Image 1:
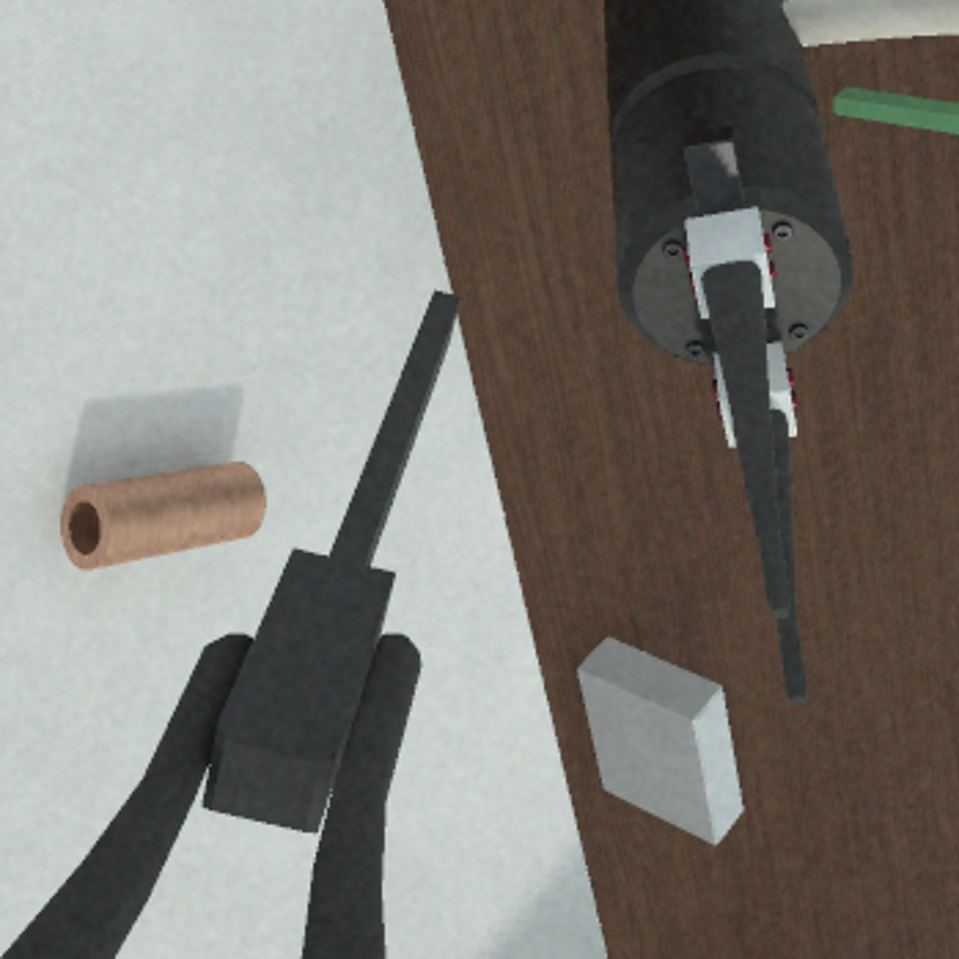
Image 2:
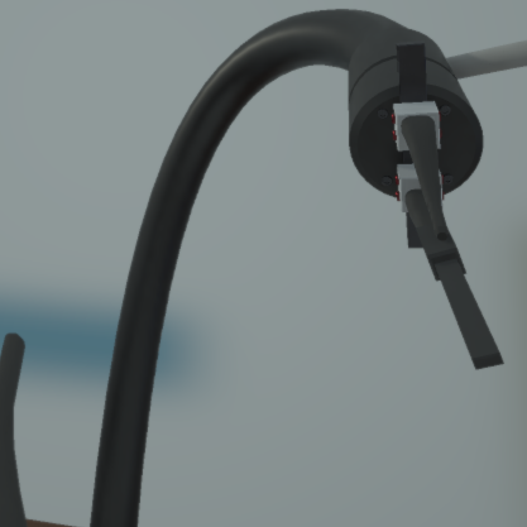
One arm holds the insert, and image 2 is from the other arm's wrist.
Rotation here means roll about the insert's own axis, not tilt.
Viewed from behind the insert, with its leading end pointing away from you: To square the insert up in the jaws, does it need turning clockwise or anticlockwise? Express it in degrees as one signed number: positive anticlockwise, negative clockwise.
16
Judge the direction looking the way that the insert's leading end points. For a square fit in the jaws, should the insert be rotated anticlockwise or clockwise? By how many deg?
16° anticlockwise
